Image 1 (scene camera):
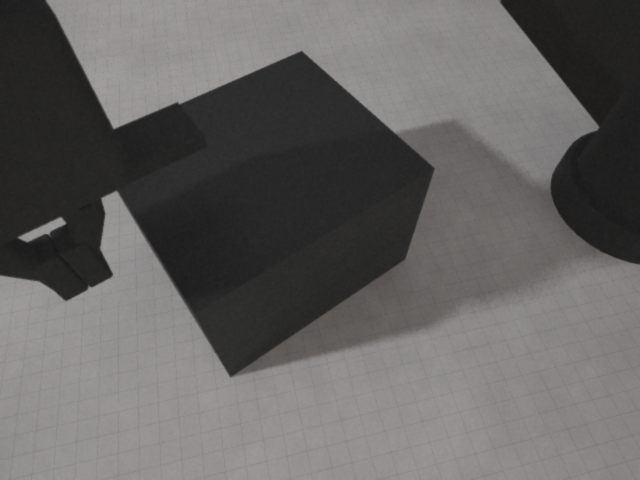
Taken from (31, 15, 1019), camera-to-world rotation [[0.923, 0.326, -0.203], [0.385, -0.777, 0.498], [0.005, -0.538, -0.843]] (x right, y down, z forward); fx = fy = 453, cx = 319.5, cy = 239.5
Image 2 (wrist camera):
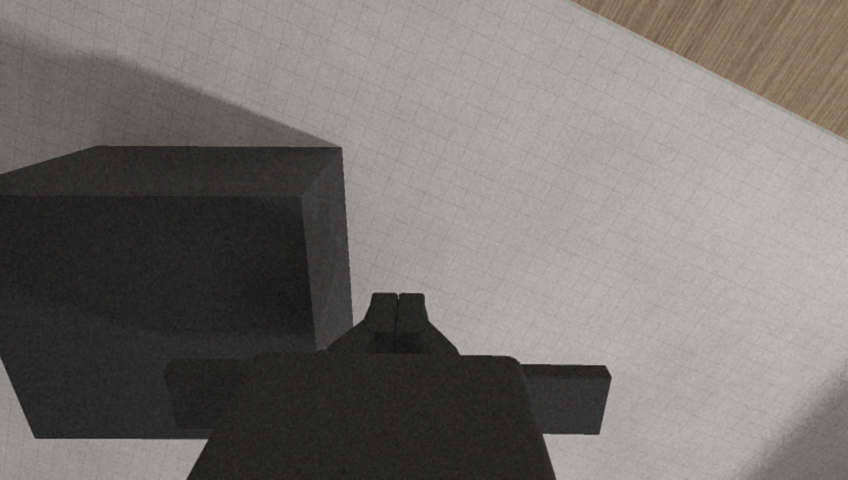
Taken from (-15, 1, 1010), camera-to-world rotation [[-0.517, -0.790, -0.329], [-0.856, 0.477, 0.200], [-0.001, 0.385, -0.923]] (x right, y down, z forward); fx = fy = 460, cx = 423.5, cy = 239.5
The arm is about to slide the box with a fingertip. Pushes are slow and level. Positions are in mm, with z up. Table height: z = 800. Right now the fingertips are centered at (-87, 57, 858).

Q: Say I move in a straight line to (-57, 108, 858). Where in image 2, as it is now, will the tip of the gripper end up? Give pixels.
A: (242, 306)

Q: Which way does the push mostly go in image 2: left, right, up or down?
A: left

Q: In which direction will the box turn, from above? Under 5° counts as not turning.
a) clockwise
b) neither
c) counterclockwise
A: b
